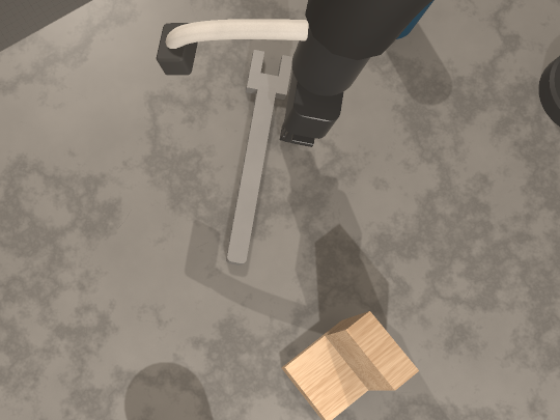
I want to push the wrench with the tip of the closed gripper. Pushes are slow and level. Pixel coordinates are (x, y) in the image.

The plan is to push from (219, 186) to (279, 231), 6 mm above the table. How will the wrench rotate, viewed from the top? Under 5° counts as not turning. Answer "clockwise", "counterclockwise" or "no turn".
counterclockwise
